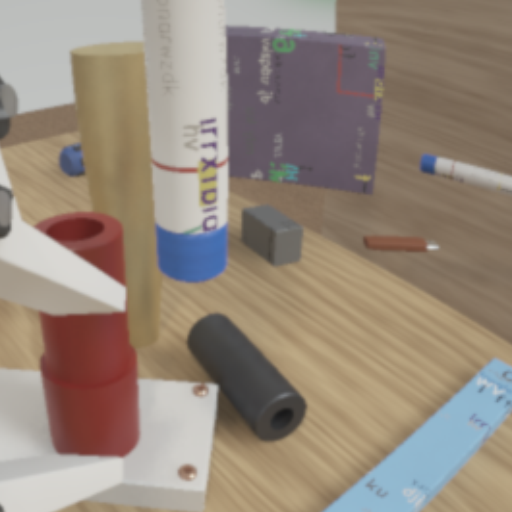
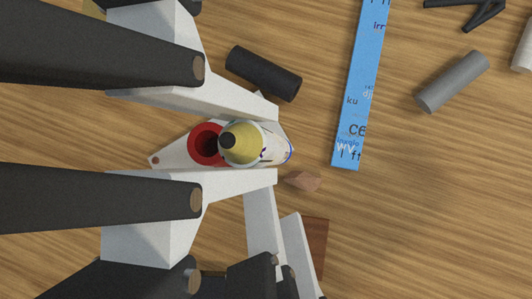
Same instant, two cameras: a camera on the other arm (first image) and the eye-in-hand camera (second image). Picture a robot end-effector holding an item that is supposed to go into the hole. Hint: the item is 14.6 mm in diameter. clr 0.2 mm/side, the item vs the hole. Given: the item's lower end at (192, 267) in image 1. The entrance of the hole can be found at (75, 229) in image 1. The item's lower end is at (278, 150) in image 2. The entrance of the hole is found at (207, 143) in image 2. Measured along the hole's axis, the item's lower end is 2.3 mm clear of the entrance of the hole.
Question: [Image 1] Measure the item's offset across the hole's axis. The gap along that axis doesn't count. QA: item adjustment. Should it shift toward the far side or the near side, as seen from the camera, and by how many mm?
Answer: Far side, 29.0 mm

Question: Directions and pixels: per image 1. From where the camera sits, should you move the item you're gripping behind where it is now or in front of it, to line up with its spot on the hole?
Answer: Behind

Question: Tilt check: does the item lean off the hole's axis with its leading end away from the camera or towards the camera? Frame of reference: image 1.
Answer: away

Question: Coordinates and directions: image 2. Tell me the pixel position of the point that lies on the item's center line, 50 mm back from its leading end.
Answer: (263, 147)

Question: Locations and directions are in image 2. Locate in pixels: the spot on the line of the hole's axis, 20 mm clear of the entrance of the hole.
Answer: (195, 140)

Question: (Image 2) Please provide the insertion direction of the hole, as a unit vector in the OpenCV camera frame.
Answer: [0.17, 0.07, 0.98]

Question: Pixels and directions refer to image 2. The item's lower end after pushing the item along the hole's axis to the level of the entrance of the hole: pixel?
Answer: (278, 150)

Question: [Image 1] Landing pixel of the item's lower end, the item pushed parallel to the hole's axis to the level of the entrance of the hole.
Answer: (192, 277)

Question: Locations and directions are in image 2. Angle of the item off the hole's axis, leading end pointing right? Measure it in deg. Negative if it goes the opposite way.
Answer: -0.9

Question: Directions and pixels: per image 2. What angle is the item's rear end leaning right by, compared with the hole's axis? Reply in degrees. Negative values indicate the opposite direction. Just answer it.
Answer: 0.9
